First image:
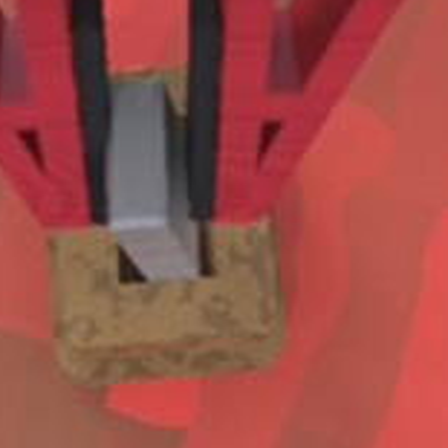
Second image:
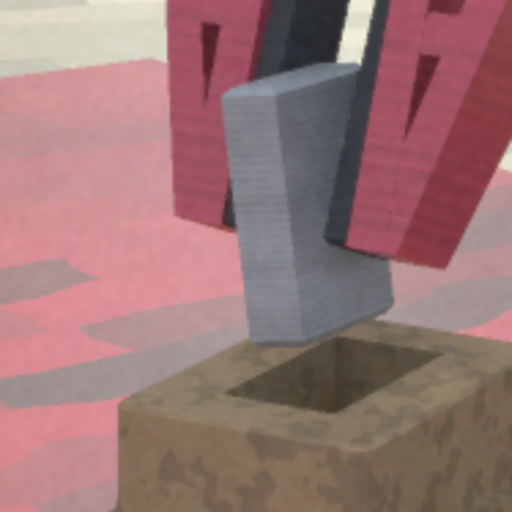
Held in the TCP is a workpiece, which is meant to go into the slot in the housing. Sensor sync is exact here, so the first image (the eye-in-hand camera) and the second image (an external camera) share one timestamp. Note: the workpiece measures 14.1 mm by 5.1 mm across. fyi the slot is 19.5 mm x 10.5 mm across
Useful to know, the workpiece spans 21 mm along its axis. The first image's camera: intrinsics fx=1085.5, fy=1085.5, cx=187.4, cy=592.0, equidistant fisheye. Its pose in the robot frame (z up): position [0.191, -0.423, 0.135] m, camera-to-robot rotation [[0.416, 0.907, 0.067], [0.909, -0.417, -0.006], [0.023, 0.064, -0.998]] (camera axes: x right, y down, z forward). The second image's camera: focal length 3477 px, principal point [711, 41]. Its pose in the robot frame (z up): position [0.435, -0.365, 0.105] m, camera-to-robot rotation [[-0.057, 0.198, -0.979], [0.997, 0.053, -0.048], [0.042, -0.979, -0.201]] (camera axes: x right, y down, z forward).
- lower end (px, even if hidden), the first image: [173, 218]
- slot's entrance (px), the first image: [160, 196]
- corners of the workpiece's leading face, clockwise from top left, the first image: [154, 164], [189, 161], [193, 274], [157, 276]
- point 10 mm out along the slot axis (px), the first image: [159, 168]
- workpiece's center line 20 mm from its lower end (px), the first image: [137, 154]
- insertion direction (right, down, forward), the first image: [-0.02, -0.06, 1.00]
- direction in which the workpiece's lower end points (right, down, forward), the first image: [0.15, -0.05, 0.99]
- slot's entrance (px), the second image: [335, 373]
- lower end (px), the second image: [324, 330]
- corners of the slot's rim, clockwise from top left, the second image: [220, 394], [336, 335], [444, 353], [334, 414]
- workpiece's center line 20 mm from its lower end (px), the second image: [296, 90]
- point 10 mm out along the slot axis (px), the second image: [337, 257]
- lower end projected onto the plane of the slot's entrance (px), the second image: [323, 388]
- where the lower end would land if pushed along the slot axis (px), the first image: [173, 230]
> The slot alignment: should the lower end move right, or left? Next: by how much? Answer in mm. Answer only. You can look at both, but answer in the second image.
right, 1.0 mm
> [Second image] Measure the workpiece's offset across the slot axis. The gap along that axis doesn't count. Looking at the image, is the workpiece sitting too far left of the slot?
Yes
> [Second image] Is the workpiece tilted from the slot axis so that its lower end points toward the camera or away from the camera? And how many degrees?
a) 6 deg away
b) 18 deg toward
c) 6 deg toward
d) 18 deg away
c
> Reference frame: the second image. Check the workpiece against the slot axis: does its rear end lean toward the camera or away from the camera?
away
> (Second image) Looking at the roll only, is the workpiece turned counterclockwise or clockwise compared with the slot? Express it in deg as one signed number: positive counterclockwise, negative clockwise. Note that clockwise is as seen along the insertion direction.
-3
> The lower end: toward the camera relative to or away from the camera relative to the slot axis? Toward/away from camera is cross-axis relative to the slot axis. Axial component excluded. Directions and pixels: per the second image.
toward
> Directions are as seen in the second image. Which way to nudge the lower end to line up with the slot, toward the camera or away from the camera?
away
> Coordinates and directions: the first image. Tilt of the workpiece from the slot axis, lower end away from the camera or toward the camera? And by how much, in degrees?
toward, 1 deg
